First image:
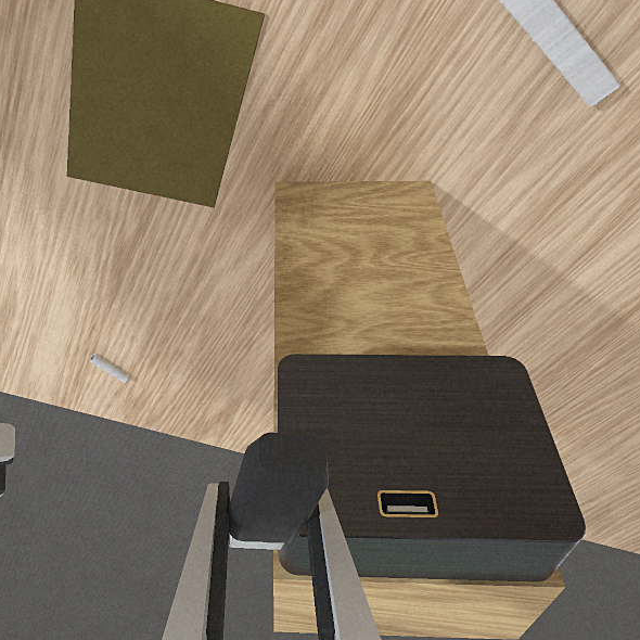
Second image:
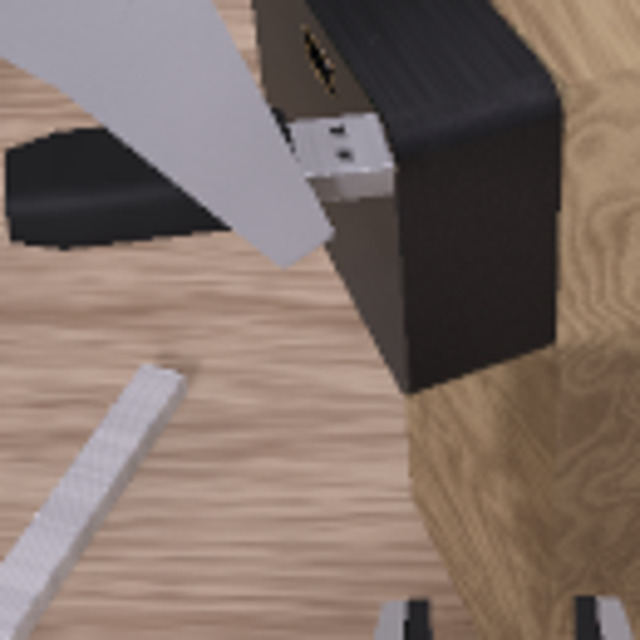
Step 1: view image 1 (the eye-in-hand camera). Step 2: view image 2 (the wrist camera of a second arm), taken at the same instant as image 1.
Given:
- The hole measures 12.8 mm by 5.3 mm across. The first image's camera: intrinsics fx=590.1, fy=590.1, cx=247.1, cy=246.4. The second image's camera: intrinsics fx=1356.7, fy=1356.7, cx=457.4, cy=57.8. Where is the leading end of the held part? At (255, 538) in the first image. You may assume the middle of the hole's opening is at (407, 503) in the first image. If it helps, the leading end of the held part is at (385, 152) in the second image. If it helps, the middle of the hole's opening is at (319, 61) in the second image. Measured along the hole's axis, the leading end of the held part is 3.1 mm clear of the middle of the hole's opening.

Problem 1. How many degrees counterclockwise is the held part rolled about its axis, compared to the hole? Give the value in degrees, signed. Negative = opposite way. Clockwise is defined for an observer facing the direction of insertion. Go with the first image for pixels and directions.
2
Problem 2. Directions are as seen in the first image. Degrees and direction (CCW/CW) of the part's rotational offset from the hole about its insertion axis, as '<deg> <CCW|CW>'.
2 CCW
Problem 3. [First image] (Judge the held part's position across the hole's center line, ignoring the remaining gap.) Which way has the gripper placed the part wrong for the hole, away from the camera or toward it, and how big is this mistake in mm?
Toward the camera, 18 mm.
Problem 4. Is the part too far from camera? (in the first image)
No
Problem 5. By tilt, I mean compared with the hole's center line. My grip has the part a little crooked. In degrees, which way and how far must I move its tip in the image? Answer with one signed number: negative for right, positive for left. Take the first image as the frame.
-10°
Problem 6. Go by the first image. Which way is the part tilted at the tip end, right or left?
Left
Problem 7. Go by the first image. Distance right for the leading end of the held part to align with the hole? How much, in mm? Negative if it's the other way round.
34
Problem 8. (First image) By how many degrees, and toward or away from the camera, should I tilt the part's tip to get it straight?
2 degrees, toward the camera.
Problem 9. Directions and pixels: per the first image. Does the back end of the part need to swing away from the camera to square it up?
Yes
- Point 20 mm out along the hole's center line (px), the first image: (420, 463)
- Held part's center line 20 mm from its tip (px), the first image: (269, 506)
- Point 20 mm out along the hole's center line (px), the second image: (191, 95)
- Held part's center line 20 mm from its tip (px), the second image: (227, 170)
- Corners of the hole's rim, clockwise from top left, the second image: (305, 26), (332, 69), (335, 98), (307, 54)
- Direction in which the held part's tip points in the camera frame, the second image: [0.97, -0.10, 0.23]
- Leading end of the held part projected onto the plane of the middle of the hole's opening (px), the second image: (407, 146)
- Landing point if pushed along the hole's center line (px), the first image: (255, 543)
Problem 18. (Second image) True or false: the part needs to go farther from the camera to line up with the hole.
True
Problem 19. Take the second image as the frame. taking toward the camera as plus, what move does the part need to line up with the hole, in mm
-36 mm
